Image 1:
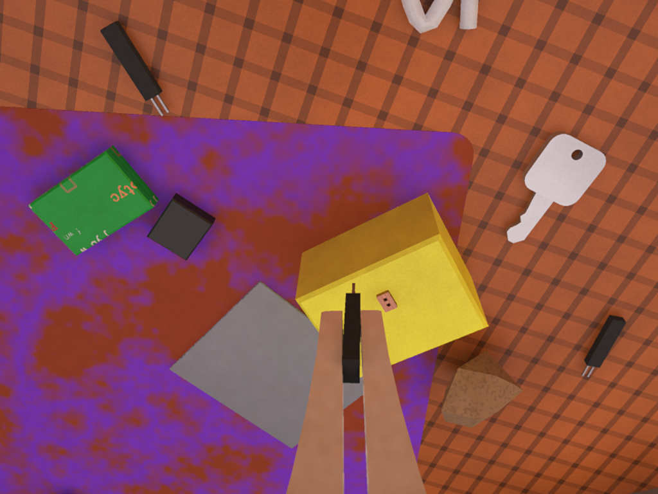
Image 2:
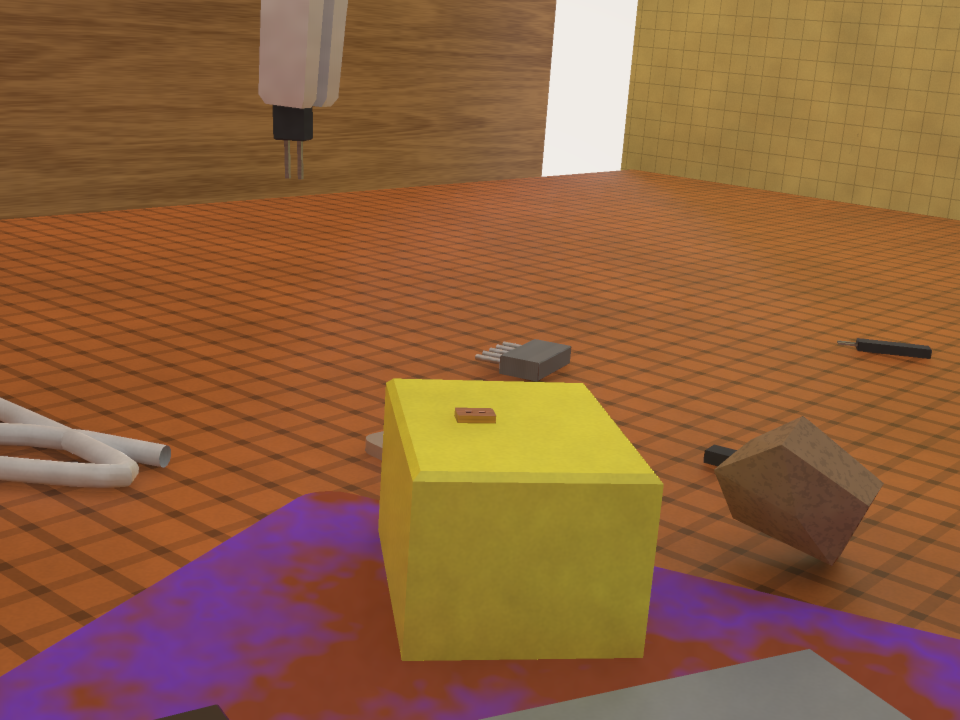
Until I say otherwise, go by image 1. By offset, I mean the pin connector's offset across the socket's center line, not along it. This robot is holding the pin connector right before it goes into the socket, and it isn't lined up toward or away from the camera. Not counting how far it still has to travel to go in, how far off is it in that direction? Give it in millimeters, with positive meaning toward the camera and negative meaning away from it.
+34.3 mm

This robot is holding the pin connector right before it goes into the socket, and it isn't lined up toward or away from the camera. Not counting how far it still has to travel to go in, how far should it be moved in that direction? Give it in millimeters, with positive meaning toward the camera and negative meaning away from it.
-34.3 mm

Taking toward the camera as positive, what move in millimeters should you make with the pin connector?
-34.3 mm

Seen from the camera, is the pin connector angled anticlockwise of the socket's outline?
No

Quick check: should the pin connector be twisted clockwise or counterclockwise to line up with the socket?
counterclockwise

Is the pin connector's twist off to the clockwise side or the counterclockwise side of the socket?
clockwise

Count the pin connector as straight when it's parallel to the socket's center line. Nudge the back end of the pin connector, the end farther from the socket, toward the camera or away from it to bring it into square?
Away from it

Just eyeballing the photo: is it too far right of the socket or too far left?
It's too far left.

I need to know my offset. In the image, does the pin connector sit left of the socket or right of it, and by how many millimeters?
Left of it, 9.5 mm

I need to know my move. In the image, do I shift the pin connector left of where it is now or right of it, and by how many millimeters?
Right of it, 9.5 mm
